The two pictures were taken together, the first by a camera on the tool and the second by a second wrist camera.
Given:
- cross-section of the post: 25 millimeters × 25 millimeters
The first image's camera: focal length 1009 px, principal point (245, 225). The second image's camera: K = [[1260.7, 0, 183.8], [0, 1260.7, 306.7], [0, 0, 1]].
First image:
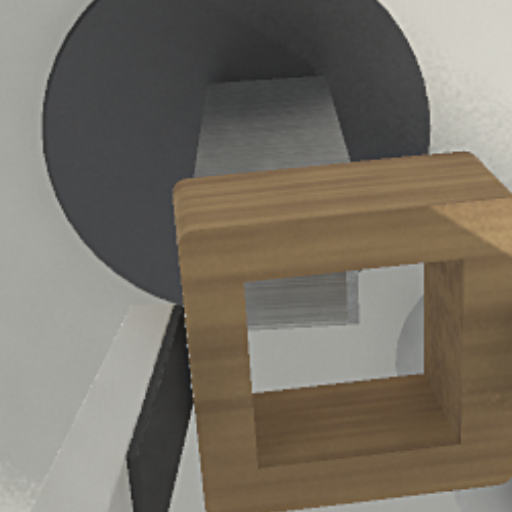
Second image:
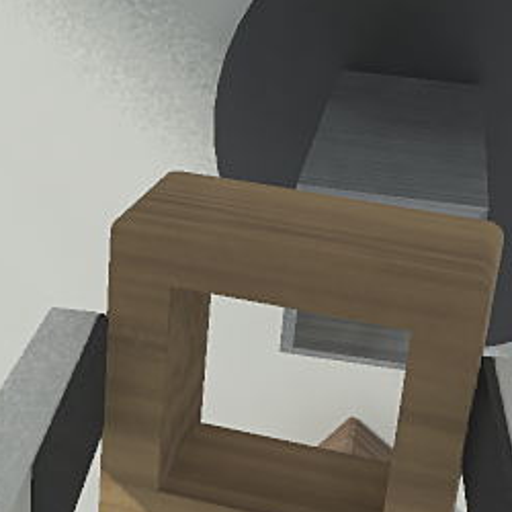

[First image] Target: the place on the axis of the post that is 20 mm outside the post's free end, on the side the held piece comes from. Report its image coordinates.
(282, 324)
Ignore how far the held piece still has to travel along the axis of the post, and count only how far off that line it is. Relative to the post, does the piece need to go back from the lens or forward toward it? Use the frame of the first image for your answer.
Back from the lens, 1.4 mm.
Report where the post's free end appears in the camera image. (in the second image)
(378, 288)
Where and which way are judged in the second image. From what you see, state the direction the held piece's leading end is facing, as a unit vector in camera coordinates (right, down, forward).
[0.30, -0.38, 0.88]
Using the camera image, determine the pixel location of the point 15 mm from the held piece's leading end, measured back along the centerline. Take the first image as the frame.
(353, 356)
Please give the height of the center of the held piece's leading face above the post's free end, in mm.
17.7 mm
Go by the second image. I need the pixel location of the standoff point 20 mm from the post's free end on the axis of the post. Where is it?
(368, 354)
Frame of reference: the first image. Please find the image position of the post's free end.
(278, 263)
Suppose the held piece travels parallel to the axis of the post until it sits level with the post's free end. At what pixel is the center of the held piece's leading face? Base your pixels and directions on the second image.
(325, 294)
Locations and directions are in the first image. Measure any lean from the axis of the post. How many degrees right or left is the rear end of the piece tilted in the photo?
6.0° right.
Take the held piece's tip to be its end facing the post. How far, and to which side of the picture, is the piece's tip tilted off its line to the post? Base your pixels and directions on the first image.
6.0° to the left
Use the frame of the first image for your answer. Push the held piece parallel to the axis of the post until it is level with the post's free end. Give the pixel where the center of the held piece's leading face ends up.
(322, 250)
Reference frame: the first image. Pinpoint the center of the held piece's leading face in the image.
(331, 302)
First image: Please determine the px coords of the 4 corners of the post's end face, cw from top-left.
(205, 205), (343, 196), (347, 319), (216, 327)
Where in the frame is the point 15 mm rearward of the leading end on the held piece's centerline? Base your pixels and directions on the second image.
(281, 405)
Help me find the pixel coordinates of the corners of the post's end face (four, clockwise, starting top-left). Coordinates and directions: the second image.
(308, 205), (470, 225), (446, 370), (292, 347)
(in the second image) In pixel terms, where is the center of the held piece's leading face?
(310, 350)
